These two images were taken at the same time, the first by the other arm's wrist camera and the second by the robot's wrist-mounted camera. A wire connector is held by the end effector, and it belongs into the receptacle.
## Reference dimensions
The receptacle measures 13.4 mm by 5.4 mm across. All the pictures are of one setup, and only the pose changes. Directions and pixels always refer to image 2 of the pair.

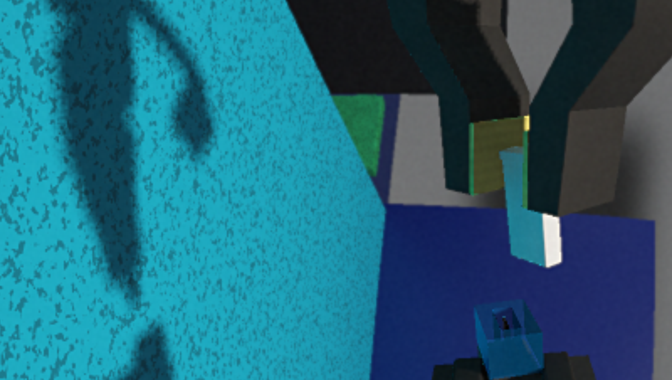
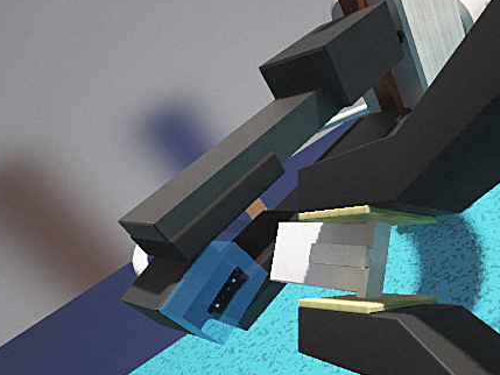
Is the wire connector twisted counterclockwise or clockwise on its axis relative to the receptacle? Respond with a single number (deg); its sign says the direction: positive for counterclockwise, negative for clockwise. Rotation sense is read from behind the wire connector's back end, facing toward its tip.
27

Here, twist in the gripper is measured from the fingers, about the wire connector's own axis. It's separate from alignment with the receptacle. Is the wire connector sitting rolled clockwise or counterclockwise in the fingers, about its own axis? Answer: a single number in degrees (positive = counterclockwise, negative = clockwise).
-9

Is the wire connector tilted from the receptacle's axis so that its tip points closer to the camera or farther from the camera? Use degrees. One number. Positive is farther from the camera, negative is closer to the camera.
-2

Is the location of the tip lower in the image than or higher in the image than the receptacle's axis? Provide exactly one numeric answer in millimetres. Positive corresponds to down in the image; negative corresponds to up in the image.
-11
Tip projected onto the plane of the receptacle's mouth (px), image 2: (232, 248)
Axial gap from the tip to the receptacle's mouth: 19 mm

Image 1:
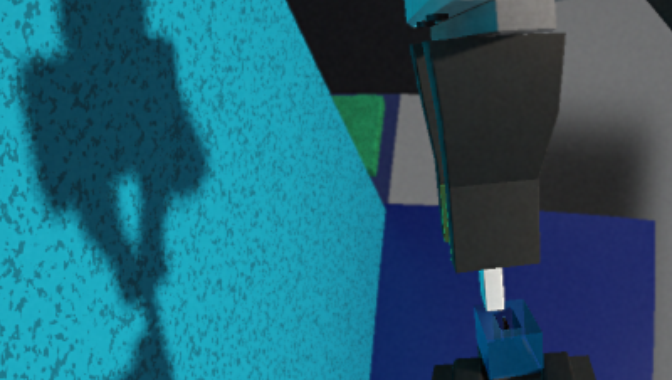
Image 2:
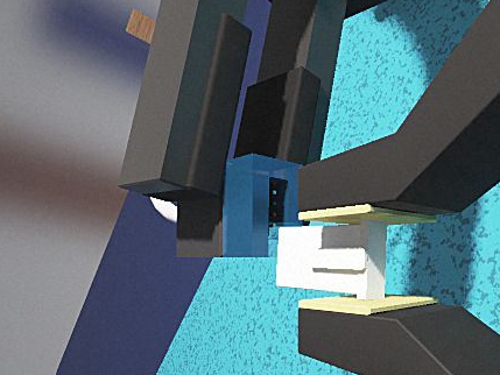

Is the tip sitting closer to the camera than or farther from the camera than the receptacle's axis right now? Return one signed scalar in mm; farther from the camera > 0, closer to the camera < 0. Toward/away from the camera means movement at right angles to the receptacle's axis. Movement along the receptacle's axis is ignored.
1

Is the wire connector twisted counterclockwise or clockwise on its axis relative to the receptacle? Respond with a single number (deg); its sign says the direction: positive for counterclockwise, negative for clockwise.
-3

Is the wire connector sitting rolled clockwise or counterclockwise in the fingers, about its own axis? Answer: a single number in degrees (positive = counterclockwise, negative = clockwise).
-3

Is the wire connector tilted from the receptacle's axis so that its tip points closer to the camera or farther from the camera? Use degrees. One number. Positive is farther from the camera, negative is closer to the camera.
0

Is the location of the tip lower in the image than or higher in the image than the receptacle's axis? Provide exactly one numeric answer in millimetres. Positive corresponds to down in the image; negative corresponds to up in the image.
11
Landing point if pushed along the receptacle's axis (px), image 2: (284, 257)
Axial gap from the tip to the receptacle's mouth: 0 mm
